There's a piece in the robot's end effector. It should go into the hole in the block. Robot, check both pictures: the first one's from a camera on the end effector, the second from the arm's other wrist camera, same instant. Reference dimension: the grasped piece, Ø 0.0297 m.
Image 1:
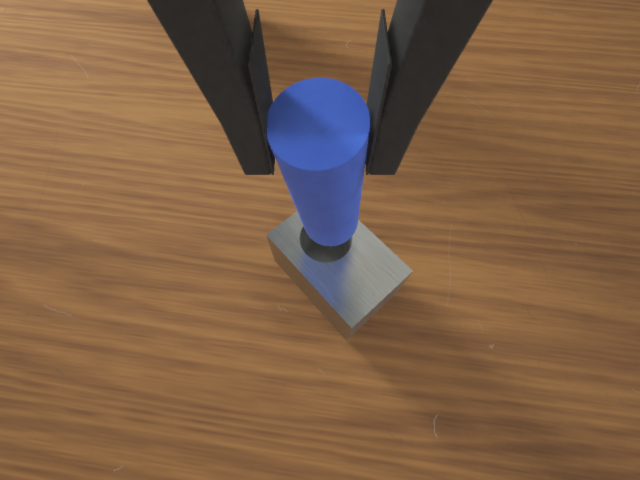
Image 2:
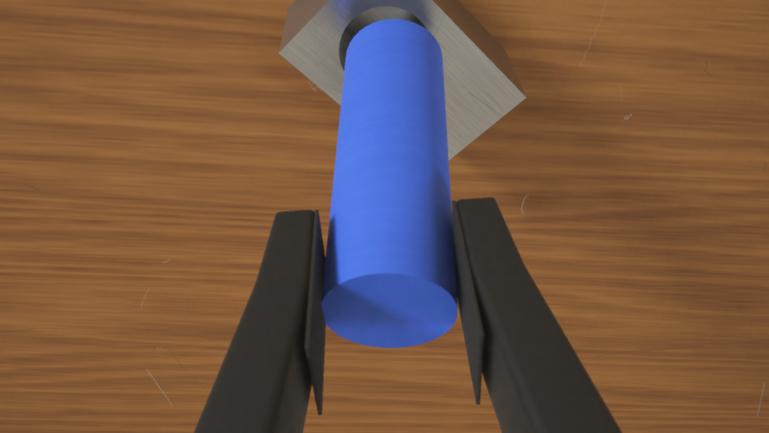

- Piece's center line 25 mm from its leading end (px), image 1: (328, 203)

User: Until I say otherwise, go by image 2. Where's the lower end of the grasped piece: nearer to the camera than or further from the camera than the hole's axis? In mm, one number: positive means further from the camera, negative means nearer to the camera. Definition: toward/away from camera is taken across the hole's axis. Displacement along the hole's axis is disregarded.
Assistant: -3

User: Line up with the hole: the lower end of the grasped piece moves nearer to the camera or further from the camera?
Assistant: Further

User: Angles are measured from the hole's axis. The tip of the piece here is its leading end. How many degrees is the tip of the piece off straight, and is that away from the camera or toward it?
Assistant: 11°, toward the camera

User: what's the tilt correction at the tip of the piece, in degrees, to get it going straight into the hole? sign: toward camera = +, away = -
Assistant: -11°
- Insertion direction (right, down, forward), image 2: [-0.04, -0.61, 0.79]
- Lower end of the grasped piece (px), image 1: (330, 219)
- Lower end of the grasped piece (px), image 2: (394, 61)

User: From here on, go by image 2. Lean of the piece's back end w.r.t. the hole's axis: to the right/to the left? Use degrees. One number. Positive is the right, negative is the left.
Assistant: -5

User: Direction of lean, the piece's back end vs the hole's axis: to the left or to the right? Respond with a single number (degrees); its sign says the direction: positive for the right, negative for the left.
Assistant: -5
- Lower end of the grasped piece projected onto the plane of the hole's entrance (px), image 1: (329, 232)
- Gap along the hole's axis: 15 mm
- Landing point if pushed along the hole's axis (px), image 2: (391, 41)
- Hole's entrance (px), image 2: (385, 52)
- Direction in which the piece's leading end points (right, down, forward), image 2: [0.02, -0.76, 0.65]
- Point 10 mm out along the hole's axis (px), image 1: (326, 230)
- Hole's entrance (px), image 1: (325, 237)
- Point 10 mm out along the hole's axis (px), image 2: (386, 65)
